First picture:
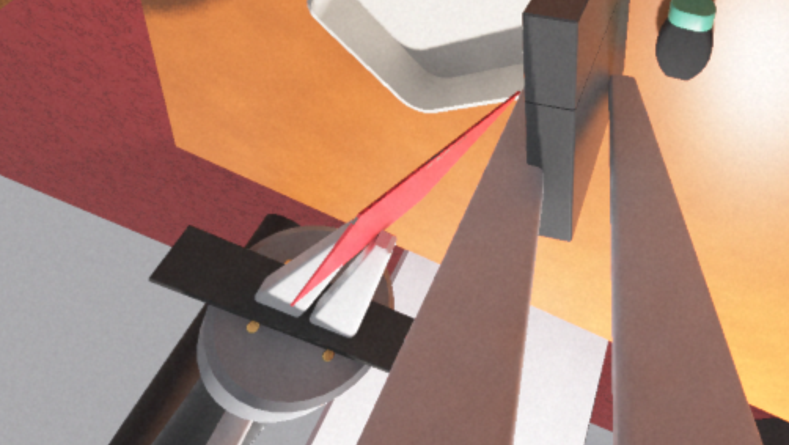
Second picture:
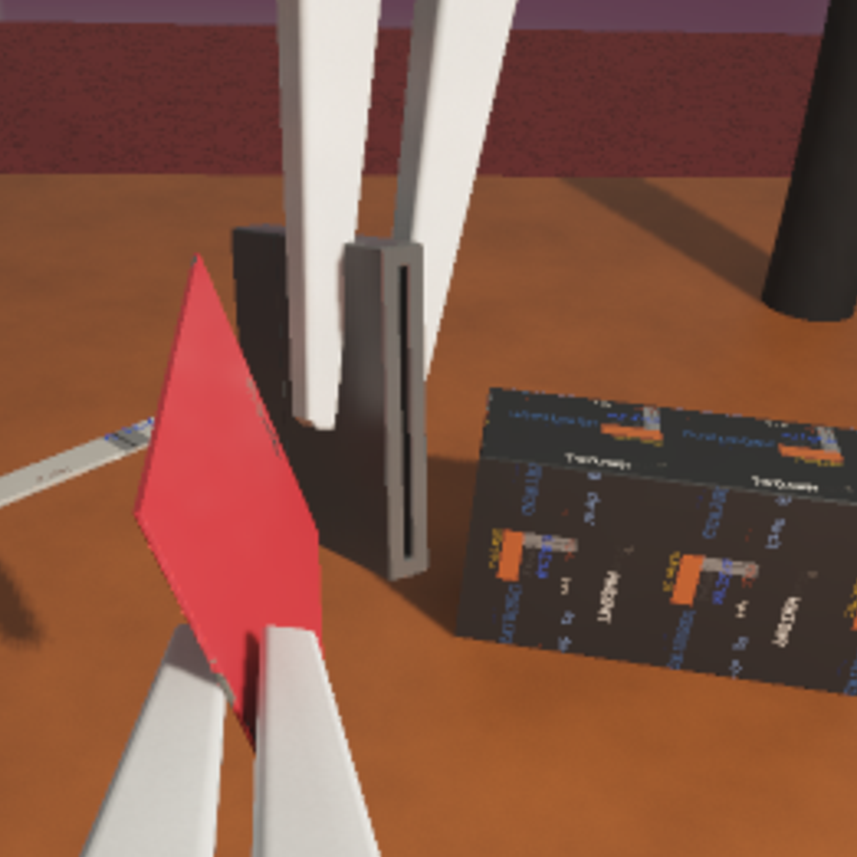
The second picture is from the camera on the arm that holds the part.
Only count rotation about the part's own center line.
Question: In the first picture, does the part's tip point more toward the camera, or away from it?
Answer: Toward

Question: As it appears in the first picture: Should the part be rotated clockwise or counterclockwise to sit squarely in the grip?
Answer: Counterclockwise

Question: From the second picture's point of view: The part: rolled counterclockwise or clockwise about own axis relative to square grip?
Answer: Counterclockwise

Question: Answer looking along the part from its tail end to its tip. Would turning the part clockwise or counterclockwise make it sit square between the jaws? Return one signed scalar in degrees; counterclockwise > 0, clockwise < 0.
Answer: -25
